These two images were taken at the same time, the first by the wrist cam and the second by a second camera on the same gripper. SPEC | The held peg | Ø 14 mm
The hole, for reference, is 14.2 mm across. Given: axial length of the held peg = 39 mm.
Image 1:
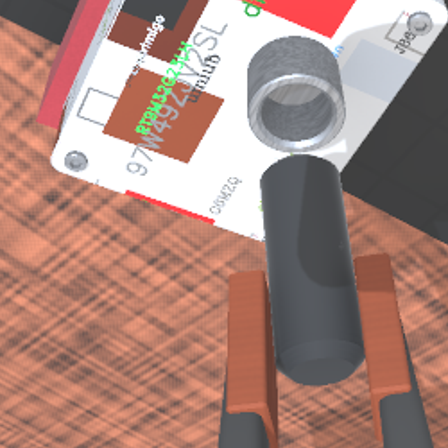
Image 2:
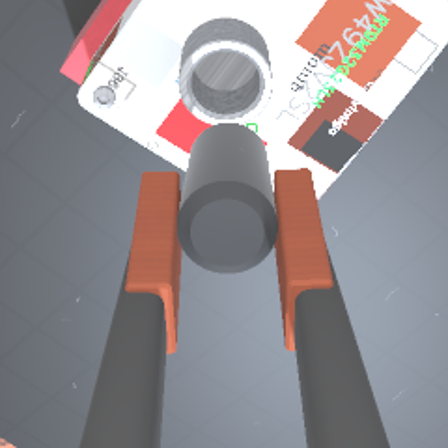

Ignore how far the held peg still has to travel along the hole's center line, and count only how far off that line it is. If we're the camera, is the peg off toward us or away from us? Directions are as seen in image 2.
away from us

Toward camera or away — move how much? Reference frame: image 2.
5 mm toward the camera.

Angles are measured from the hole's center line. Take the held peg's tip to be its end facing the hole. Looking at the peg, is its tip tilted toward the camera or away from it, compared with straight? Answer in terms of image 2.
away

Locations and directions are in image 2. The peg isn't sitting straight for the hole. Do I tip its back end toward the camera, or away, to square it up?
Away
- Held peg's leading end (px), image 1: x=298, y=171
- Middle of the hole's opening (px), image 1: x=296, y=116
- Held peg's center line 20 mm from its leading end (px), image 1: x=310, y=268
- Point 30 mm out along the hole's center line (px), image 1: x=306, y=220
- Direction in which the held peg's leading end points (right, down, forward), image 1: [-0.06, -0.80, 0.60]
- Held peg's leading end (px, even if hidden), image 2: x=228, y=157
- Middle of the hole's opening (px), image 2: x=225, y=85
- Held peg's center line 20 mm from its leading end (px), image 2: x=227, y=191
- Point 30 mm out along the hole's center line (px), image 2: x=227, y=153
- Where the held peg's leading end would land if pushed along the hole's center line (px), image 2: x=227, y=106
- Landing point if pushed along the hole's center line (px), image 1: x=292, y=97

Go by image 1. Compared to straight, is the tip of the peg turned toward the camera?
Yes

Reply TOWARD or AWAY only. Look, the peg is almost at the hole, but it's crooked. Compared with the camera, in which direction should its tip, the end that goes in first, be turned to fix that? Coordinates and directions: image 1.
AWAY

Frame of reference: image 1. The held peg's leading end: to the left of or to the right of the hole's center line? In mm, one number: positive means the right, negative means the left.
-1
